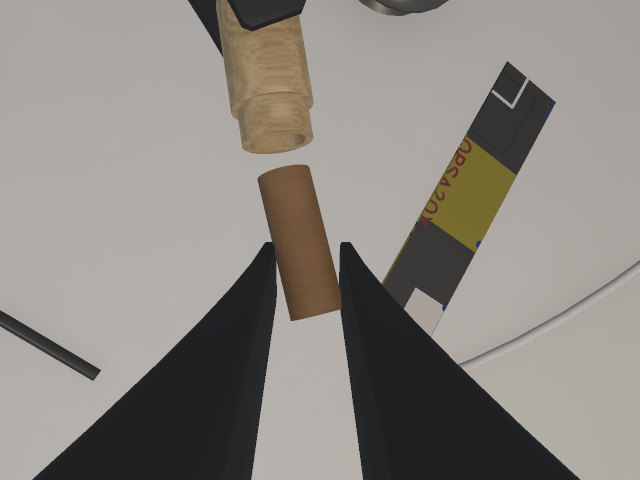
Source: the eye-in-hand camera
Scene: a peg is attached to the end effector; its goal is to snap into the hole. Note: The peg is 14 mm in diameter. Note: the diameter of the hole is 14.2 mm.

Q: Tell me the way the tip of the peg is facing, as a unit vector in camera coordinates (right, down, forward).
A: [-0.24, -0.96, 0.12]

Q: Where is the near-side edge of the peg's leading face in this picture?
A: [282, 166]

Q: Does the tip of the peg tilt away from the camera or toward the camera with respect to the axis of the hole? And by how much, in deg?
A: 0°

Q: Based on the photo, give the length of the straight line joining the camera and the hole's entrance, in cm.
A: 12.6 cm

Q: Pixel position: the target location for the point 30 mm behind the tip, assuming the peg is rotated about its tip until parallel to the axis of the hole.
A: [301, 287]

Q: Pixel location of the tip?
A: [283, 173]

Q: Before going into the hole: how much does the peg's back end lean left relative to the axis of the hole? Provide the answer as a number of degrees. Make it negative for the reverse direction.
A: -5

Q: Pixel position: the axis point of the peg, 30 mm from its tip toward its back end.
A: [310, 285]

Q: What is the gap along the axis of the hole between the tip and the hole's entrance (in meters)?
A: 0.0069 m

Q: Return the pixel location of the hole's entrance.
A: [278, 142]

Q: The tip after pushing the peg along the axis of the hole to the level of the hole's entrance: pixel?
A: [279, 148]

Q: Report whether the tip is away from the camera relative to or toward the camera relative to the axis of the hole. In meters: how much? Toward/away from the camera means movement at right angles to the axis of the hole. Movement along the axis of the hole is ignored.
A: away, 0.0052 m

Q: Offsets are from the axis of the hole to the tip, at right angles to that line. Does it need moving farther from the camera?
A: No.

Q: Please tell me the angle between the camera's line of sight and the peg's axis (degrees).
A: 75°
